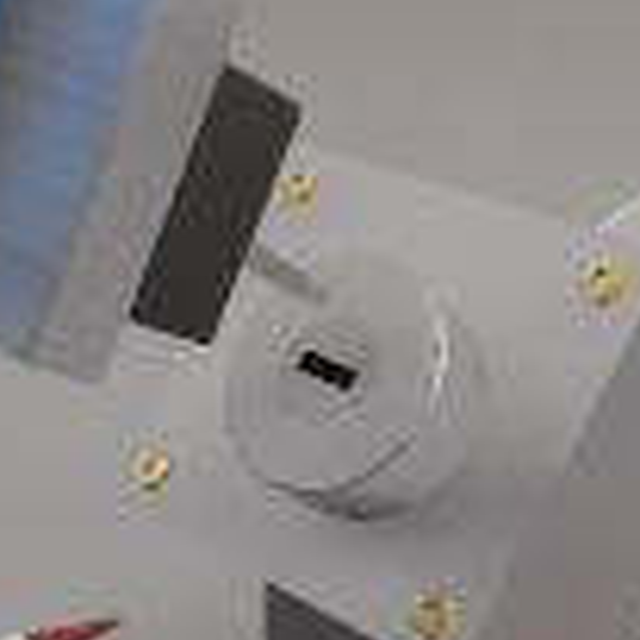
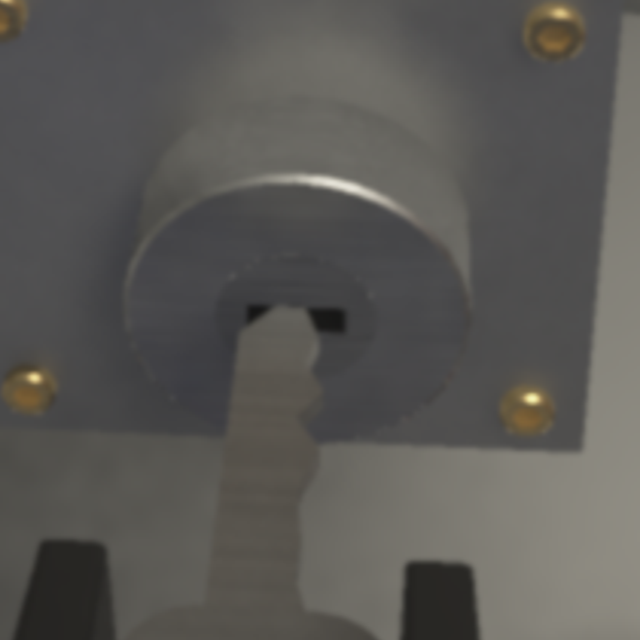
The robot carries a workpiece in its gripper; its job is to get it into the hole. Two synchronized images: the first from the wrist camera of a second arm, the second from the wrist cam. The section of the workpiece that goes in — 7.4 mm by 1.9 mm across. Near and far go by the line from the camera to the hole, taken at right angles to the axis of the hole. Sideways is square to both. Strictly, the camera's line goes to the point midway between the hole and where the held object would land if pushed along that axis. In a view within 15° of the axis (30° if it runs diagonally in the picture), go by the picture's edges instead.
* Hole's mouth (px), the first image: (327, 370)
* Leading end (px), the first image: (323, 301)
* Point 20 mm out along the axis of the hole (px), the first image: (233, 304)
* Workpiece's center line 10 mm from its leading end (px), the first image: (274, 269)
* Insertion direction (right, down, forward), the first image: [0.58, 0.29, 0.76]
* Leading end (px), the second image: (290, 316)
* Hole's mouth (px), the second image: (295, 318)
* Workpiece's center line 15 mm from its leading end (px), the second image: (275, 464)
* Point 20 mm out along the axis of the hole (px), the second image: (278, 503)
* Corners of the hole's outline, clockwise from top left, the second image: (246, 304), (345, 308), (345, 333), (246, 329)
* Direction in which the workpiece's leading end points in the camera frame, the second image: [0.06, -0.50, 0.86]
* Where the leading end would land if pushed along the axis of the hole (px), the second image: (295, 261)
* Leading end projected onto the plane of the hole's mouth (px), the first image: (351, 323)
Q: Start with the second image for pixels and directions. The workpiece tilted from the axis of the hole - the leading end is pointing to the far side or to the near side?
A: Near side
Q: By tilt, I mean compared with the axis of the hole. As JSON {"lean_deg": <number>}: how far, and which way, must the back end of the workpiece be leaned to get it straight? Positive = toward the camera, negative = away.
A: {"lean_deg": 2}
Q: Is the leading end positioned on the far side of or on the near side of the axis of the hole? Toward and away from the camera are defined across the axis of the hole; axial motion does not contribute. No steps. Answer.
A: Near side
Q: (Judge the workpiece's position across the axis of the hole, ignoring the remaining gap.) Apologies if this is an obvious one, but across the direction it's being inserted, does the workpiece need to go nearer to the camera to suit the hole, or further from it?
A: further
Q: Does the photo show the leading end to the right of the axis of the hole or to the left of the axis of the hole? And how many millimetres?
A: Left, 0.5 mm
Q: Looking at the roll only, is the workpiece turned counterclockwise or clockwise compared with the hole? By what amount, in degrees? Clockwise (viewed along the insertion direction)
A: Clockwise, 1°
